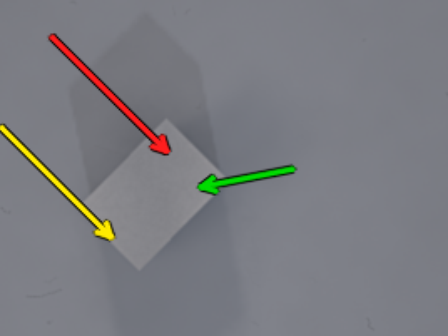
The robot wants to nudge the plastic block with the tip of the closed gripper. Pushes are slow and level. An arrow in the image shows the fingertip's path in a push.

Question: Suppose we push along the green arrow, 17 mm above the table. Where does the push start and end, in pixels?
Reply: From [292, 169] to [201, 186]

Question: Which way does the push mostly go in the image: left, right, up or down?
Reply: left

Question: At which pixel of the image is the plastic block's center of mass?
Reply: [155, 195]

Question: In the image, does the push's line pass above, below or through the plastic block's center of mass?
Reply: Through it

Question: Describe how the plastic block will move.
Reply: It slides along with almost no turn.
